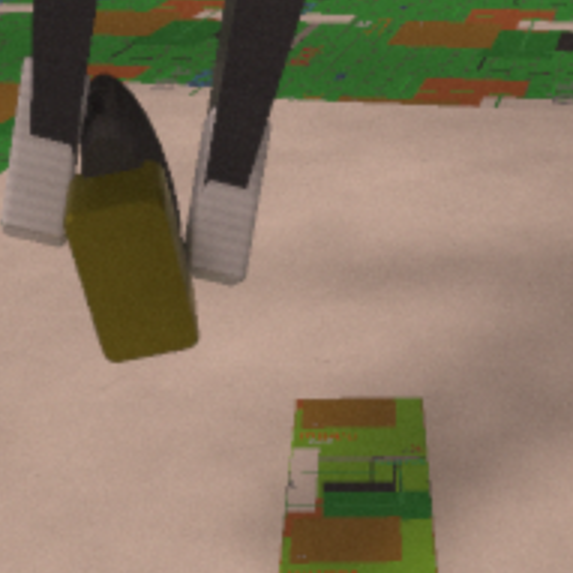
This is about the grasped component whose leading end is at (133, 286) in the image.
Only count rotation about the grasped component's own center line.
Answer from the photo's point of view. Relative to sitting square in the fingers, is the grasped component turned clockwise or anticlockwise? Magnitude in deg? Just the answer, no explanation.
25° anticlockwise
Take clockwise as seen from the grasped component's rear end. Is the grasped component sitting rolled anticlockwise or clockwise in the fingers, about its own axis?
clockwise
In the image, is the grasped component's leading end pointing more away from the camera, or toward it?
toward
